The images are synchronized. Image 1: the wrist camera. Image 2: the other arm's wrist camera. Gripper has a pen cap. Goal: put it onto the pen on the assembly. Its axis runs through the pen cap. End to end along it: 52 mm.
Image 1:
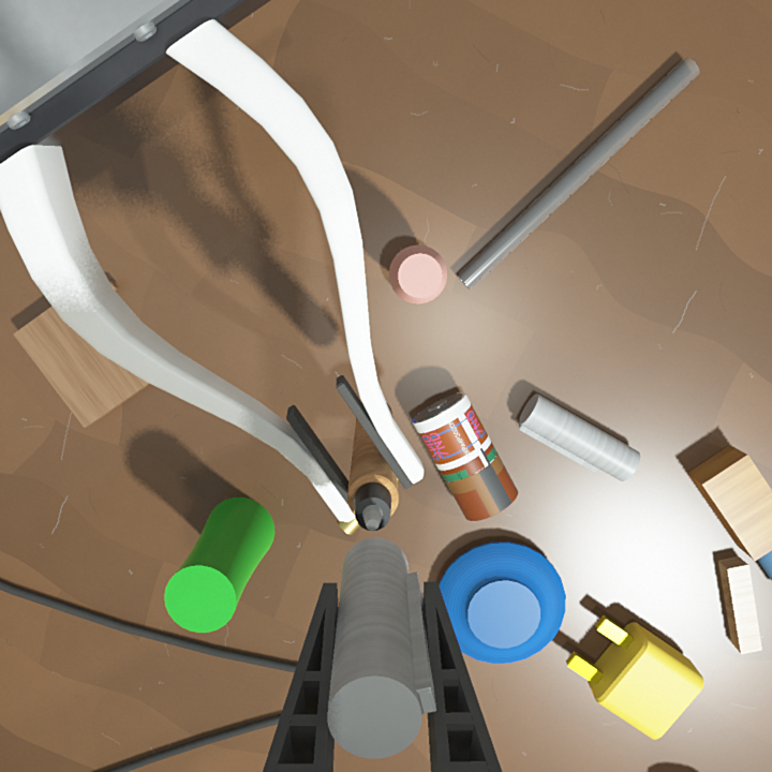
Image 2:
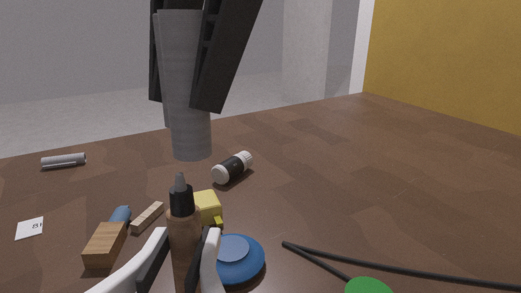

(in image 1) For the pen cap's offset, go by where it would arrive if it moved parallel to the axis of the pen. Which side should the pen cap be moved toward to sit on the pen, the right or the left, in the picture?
left

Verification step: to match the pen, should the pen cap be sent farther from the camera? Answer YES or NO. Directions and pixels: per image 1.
NO
